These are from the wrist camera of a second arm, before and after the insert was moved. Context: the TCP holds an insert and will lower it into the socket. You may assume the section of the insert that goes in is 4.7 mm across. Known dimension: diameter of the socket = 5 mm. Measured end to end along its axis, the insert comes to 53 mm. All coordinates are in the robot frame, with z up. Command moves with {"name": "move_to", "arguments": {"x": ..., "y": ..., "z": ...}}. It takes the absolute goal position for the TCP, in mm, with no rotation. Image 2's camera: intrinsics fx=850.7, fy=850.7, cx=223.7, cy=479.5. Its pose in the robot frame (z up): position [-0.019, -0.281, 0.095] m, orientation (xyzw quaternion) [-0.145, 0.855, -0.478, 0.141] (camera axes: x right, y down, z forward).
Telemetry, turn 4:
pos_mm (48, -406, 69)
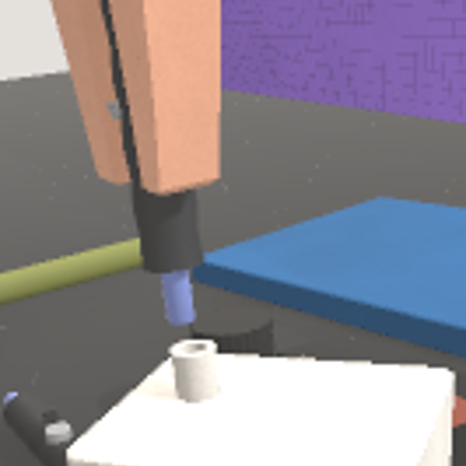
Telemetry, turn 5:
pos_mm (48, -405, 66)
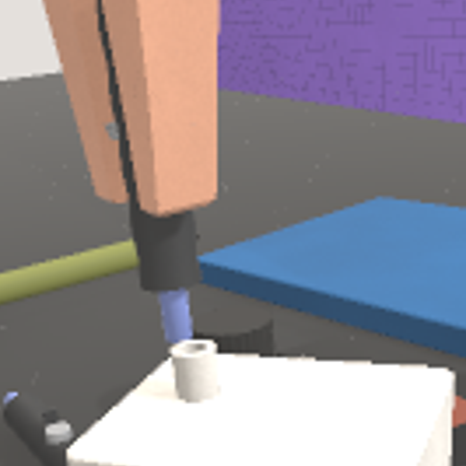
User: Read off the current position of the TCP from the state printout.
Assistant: (48, -405, 66)

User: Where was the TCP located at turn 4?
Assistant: (48, -406, 69)
